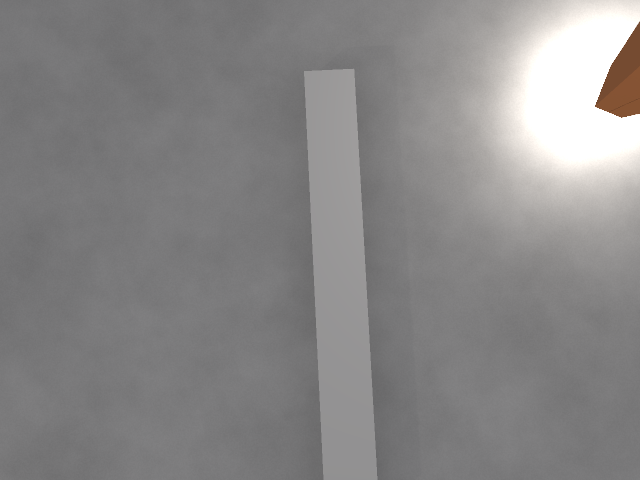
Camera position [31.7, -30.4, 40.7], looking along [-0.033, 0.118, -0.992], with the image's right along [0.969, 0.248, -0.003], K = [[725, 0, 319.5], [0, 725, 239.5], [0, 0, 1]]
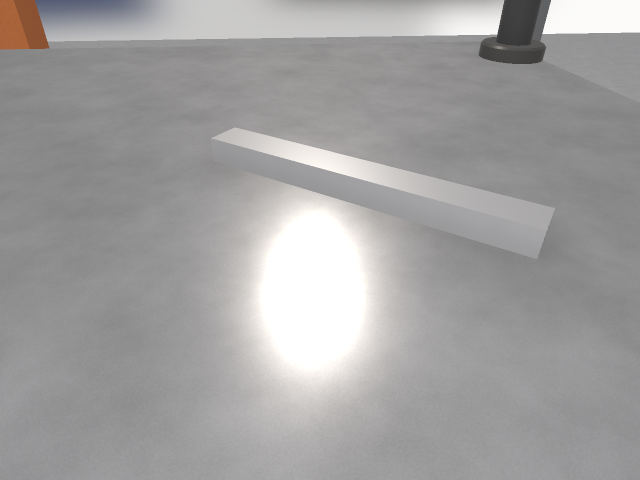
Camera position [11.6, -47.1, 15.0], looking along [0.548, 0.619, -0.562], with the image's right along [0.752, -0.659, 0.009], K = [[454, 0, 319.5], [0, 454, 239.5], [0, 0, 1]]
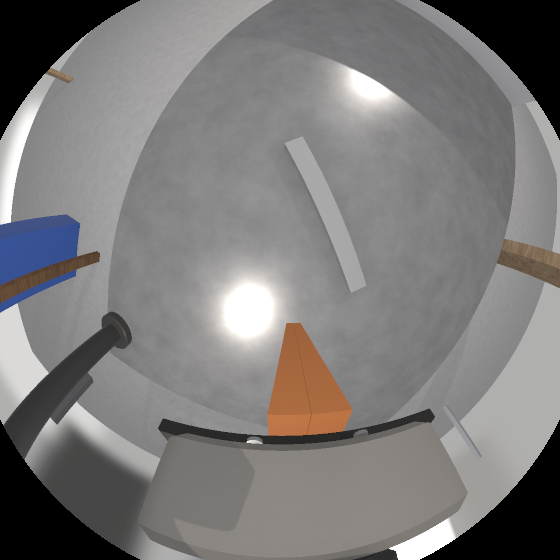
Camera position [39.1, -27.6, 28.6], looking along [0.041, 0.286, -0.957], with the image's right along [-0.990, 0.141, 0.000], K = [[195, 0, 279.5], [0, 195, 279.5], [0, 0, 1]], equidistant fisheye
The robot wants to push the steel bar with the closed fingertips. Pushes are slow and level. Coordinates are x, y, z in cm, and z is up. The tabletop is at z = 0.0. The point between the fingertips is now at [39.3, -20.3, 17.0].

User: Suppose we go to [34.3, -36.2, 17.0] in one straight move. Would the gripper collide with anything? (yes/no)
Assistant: no
